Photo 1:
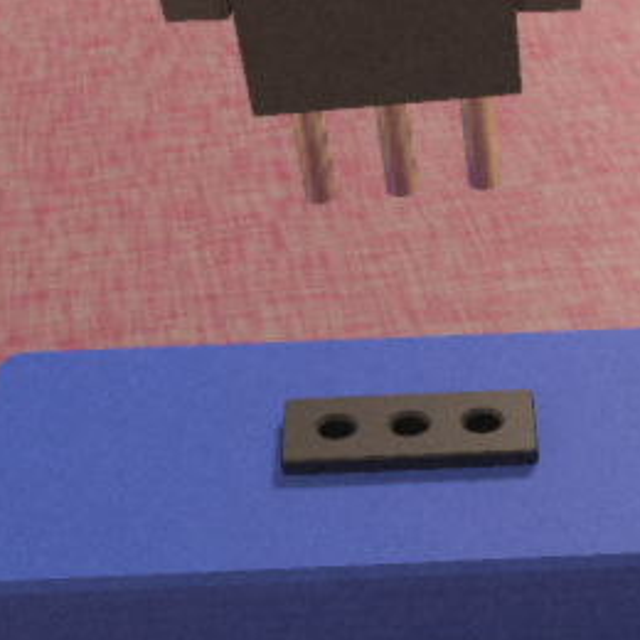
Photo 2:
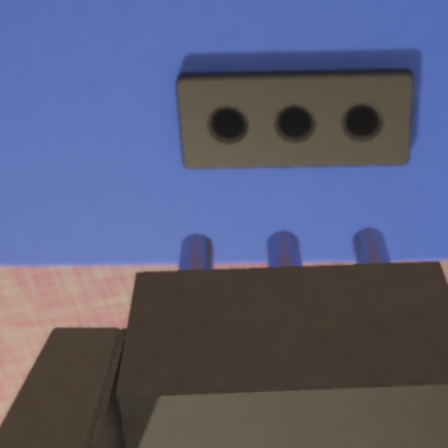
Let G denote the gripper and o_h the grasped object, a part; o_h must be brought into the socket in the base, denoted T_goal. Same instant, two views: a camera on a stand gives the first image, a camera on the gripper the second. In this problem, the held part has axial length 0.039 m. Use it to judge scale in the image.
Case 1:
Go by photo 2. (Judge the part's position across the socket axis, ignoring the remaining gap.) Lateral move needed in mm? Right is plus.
1.7 mm
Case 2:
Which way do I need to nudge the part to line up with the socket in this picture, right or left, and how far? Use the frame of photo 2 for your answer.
Right, 1.7 mm
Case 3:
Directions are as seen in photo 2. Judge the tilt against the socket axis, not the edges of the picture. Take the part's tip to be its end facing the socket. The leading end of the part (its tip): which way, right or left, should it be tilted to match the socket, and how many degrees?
Right, 3°
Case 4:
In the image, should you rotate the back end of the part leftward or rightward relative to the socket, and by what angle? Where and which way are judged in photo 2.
Leftward, 3°
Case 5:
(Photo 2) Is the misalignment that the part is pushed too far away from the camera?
Yes
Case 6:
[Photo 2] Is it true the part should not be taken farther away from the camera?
Yes
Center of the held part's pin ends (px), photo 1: (402, 189)
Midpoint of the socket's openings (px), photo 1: (409, 423)
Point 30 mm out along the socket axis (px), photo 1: (396, 259)
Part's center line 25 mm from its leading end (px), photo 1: (379, 17)
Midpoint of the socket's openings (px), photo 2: (295, 123)
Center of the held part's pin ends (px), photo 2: (282, 245)
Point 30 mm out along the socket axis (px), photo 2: (295, 203)
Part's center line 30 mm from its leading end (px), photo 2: (295, 382)
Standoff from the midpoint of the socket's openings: 40.9 mm
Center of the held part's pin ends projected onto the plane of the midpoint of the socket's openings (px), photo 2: (285, 127)
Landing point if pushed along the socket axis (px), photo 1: (419, 420)
